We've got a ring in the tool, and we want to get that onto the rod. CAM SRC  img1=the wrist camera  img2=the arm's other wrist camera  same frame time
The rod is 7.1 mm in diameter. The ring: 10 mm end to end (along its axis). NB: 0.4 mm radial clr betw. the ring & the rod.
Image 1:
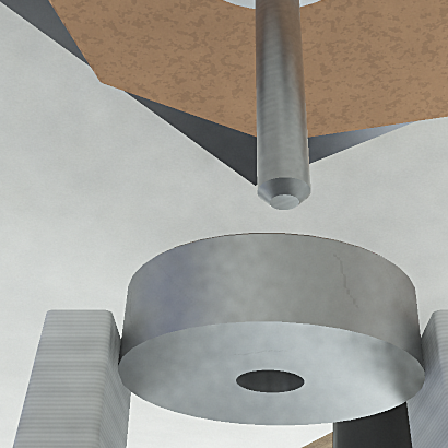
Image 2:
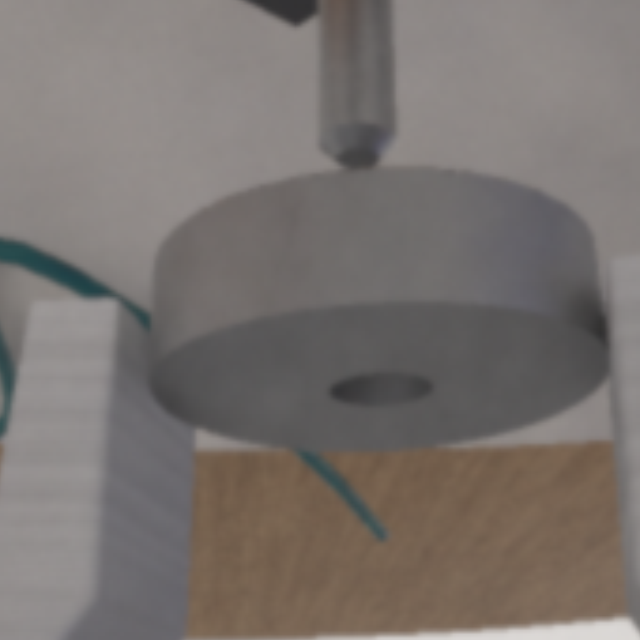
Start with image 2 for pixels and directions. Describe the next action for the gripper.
Move the ring 1.4 mm left and 3.4 mm away from the camera. Then push it straight on.
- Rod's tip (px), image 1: [284, 202]
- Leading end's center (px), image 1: [271, 300]
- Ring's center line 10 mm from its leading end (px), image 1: [270, 380]
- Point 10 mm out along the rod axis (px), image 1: [286, 271]
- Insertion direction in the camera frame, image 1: [0.00, -0.80, 0.60]
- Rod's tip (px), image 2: [357, 159]
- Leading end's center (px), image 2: [375, 271]
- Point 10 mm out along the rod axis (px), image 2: [358, 262]
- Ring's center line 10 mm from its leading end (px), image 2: [381, 387]
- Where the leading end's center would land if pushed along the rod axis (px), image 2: [373, 139]
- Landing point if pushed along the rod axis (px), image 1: [269, 214]
